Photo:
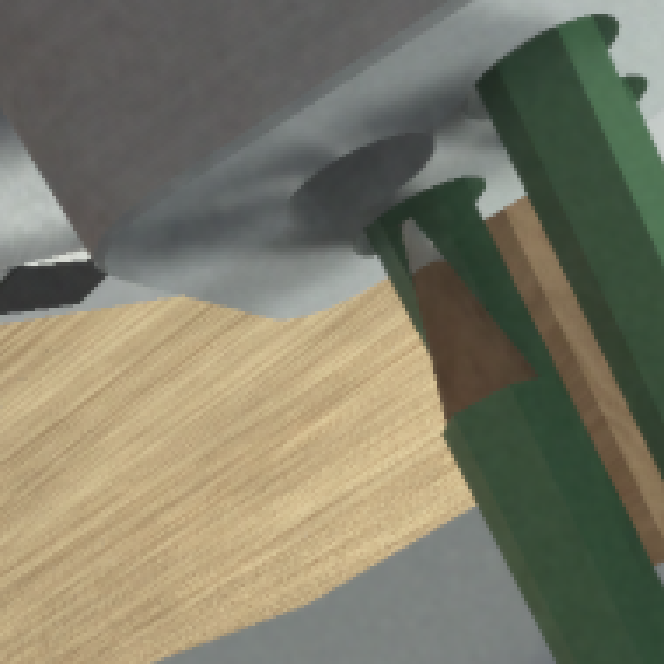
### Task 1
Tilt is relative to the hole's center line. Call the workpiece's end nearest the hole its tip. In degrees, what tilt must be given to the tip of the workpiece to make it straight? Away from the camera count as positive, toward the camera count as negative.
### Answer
-2.2°

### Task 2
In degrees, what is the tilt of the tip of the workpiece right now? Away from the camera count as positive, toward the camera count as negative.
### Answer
+2.2°

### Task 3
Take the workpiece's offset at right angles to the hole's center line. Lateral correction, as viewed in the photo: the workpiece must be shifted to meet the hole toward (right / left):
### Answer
Left

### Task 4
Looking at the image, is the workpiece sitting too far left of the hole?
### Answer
No

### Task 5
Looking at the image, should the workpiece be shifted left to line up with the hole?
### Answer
Yes

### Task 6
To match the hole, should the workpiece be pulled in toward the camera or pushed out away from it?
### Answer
Pushed out

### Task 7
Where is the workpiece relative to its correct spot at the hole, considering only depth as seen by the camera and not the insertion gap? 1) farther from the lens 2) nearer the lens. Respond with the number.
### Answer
2

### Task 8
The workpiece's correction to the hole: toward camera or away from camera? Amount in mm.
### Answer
Away from camera, 1 mm.
